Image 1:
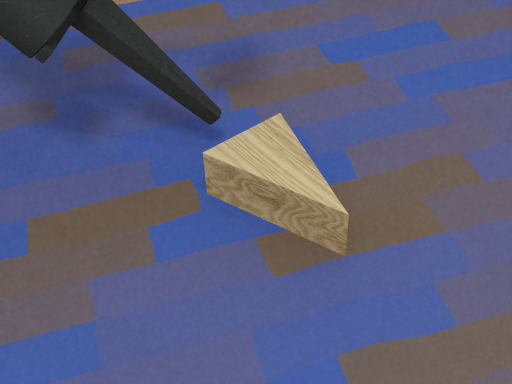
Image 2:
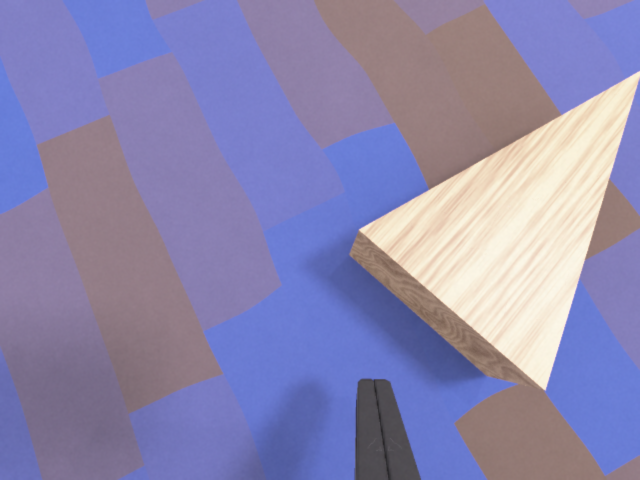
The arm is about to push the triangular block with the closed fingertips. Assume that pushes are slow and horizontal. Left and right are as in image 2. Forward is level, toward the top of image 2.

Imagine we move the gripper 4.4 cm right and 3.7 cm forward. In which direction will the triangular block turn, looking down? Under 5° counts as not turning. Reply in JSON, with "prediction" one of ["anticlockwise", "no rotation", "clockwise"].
{"prediction": "anticlockwise"}

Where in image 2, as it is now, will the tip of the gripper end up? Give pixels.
[511, 261]

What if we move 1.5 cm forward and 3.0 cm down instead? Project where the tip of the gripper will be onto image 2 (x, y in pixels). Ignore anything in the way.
[359, 334]

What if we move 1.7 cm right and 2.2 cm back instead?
[436, 476]
